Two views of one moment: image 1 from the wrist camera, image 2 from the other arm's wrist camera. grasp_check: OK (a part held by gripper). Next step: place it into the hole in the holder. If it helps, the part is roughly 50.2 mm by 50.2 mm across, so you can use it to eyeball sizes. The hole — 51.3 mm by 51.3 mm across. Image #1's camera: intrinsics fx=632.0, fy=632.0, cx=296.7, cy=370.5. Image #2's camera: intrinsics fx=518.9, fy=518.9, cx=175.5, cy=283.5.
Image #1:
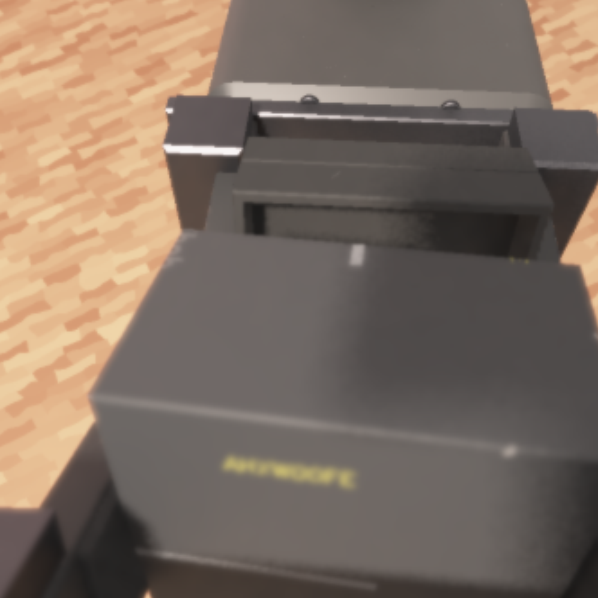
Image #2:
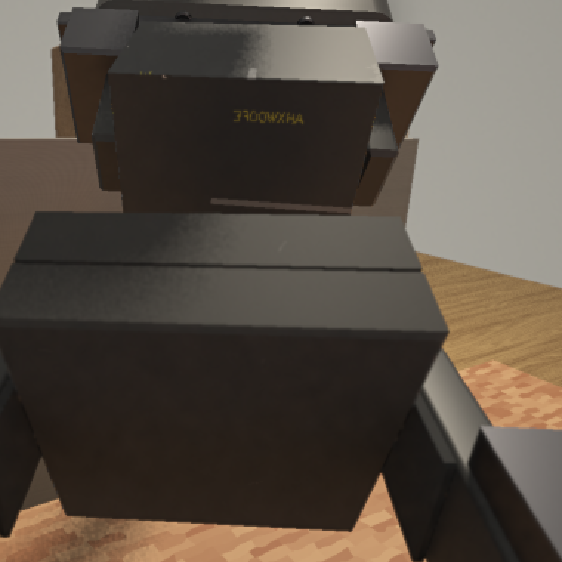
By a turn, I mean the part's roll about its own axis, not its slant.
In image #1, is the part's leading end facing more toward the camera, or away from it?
away
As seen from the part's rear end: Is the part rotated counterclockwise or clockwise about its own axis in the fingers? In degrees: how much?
3 deg clockwise
